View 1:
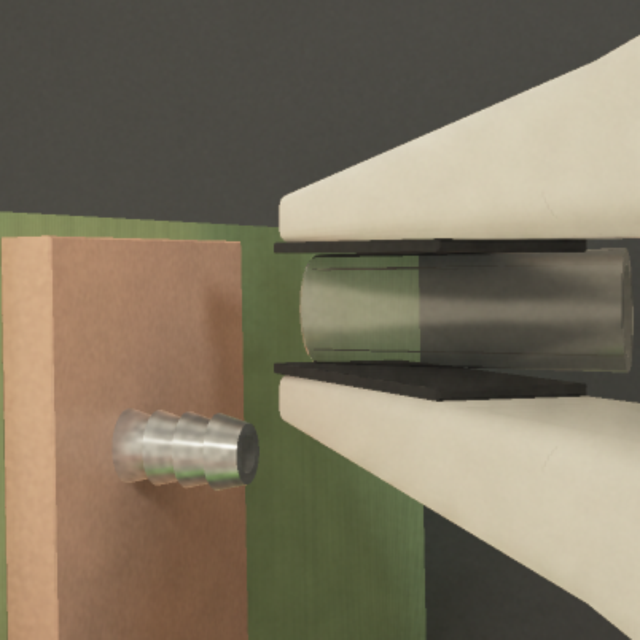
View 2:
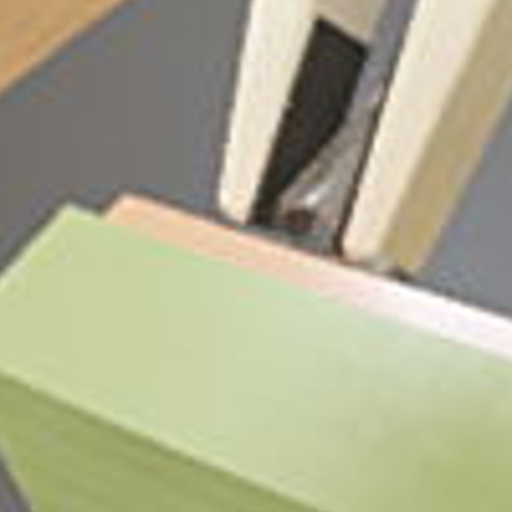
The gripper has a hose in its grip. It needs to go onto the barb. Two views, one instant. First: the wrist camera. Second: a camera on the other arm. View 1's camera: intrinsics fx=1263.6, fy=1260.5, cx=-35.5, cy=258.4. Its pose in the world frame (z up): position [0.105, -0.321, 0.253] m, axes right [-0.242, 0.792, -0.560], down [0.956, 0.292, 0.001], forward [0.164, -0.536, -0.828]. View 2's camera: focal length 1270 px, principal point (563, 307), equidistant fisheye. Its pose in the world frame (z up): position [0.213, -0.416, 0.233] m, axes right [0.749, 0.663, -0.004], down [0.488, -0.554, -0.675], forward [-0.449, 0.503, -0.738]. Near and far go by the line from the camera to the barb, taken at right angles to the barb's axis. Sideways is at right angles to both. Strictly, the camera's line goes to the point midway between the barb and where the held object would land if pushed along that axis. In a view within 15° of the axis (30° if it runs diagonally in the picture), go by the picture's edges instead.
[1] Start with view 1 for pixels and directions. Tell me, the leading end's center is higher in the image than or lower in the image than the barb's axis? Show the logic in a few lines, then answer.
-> Leading end at (315, 309), barb at (248, 453)
Gap along the axis ≈ 5.4 mm
Pushed straight on, it lands at (262, 308)
Its miss has a component of 145.1 px up in the image
Scale that way ≈ 10.19 px/mm
Offset = 145.1 / 10.19 = 14.2 mm
Final answer: Higher
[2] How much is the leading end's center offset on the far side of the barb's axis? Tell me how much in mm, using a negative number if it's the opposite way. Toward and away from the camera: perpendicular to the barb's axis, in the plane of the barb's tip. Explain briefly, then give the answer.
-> View 1: leading end at (315, 309), barb at (248, 453)
View 2: leading end at (309, 236), barb at (386, 275)
Let g be the gap along the axis, d the offset away from view 1's camera, and s the offset downward in view 1
s ≈ -14.2 mm
In view 1 it looks 5.9 mm out along the axis: 0.93 g + 0.36 d + 0.02 s = 5.9
In view 2 it looks -1.7 mm out along the axis: 0.82 g - 0.47 d + 0.33 s = -1.7
Solving: g = 5.4 mm, d = 3.1 mm
Final answer: 3.1
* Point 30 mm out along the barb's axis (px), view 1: (590, 477)
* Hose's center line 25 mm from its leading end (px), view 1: (601, 310)
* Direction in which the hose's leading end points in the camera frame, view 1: [-0.84, 0.02, 0.54]
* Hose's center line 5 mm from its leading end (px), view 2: (331, 210)
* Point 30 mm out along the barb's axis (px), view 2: (506, 111)
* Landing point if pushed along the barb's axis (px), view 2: (284, 268)
